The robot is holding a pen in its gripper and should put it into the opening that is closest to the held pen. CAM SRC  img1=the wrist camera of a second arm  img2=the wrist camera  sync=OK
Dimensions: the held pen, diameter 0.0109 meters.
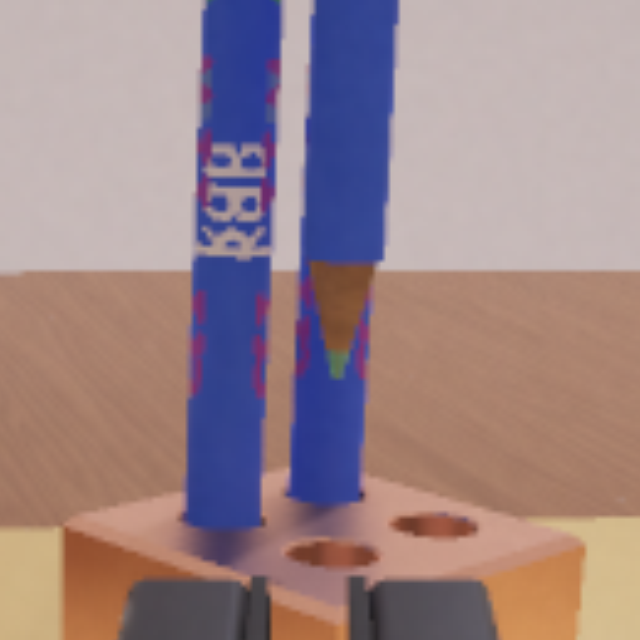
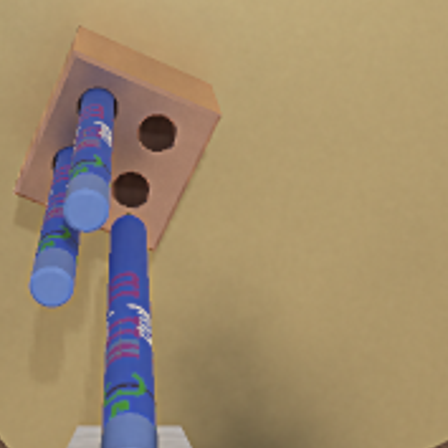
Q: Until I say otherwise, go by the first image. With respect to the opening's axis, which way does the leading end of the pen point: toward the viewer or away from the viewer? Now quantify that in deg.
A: 0°
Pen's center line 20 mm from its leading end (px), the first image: (344, 229)
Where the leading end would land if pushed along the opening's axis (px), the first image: (327, 551)
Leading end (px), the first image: (336, 379)
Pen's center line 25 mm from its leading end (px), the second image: (128, 242)
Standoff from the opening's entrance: 23.9 mm
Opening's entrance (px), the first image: (332, 552)
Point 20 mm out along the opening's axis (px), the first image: (340, 408)
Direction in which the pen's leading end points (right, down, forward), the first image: [-0.05, 0.96, 0.27]
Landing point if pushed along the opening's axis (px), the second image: (128, 190)
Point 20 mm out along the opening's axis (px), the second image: (130, 210)
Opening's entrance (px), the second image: (130, 190)
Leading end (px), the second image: (128, 213)
